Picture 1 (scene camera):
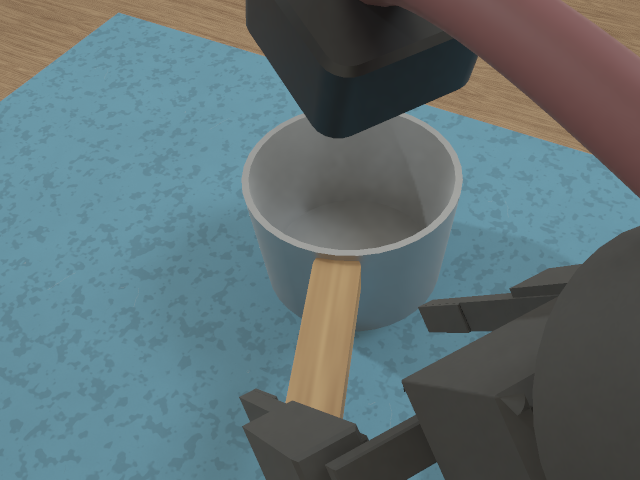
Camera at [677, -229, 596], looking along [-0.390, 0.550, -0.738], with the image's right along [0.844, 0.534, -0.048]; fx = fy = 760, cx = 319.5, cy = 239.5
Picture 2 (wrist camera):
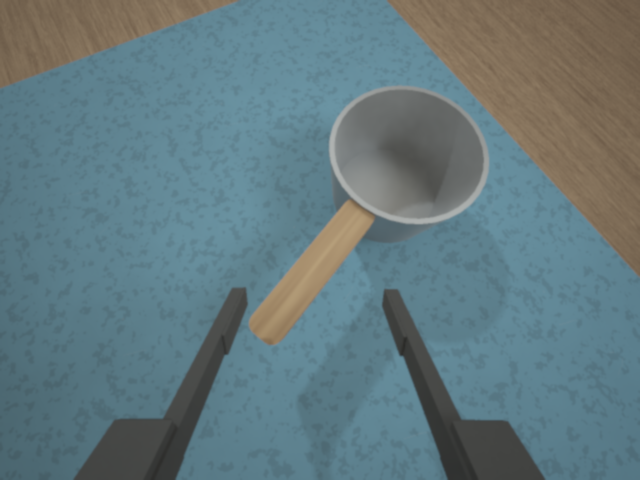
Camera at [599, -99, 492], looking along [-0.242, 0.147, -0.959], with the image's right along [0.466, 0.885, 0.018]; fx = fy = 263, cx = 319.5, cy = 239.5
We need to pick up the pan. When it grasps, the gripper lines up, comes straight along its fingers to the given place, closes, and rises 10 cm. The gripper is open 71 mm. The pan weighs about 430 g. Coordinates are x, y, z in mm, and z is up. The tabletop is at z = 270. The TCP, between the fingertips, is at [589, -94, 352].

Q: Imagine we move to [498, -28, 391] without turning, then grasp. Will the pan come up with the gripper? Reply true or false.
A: false

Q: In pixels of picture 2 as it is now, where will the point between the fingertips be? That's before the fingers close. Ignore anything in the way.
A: [347, 65]

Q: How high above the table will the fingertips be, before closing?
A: 121 mm

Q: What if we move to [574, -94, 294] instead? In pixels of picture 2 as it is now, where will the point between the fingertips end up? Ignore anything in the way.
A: [305, 284]

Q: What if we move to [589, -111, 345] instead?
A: [287, 312]
